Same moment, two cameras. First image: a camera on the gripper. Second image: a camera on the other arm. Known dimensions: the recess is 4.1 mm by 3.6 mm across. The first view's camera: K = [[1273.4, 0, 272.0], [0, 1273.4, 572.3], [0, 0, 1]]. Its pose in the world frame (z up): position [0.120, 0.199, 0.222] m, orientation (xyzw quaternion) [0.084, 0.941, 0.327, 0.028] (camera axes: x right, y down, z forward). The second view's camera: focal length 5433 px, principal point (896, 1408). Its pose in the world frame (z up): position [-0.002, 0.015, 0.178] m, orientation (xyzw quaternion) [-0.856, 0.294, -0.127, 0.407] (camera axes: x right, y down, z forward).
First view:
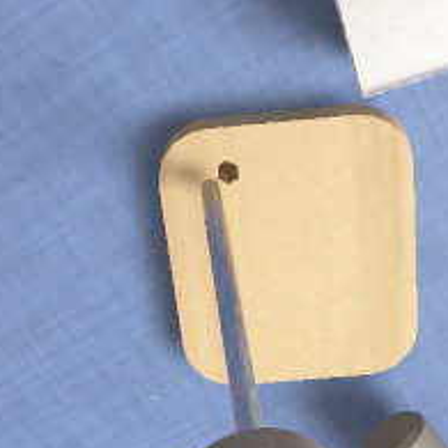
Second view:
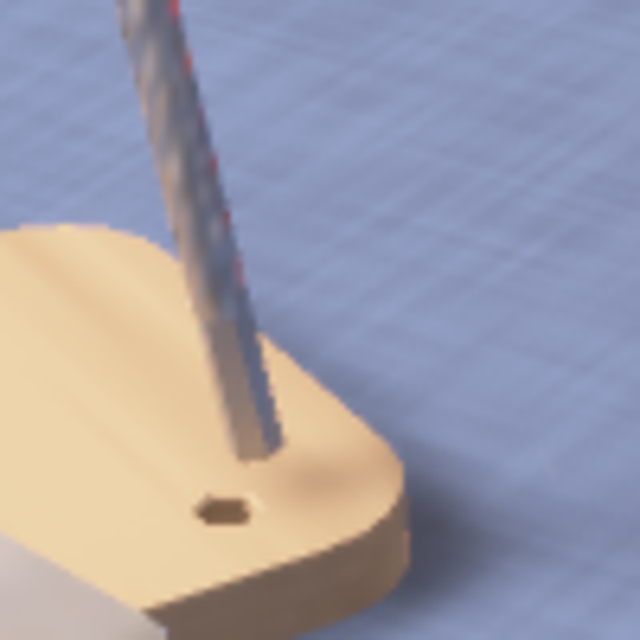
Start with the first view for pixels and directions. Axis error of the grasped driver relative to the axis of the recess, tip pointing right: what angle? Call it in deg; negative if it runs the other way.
-6
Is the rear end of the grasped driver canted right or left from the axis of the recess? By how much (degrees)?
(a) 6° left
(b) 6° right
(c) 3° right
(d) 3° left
b
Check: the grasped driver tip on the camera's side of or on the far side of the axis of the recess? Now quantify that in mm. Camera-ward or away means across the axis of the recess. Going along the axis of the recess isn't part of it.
far side, 1.9 mm
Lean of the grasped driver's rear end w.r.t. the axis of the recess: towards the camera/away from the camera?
away
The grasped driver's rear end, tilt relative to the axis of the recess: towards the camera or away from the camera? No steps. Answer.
away
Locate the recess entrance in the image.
(226, 172)
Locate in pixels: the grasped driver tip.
(209, 187)
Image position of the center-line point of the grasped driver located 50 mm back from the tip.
(235, 339)
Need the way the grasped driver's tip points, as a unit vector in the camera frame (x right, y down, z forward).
[-0.11, -0.66, 0.74]
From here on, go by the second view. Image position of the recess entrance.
(228, 508)
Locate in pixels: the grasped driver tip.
(257, 450)
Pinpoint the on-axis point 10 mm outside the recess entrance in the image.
(211, 366)
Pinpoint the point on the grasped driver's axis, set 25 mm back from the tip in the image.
(166, 83)
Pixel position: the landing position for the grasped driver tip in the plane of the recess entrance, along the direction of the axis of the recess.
(261, 485)
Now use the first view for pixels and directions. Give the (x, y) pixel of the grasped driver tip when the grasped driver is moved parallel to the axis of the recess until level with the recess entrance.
(210, 181)
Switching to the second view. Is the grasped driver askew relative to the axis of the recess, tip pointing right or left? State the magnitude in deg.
right, 7°
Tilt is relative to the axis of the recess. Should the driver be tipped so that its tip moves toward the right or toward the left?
Its tip should move toward the left.
